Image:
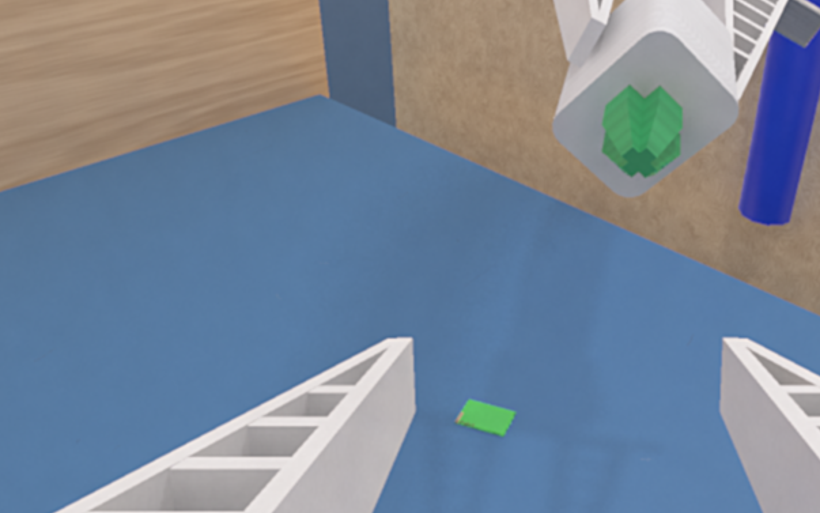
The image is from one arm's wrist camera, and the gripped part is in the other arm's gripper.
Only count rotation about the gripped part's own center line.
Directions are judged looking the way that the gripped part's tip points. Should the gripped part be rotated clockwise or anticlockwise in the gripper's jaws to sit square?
clockwise
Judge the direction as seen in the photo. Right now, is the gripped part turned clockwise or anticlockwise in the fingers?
clockwise
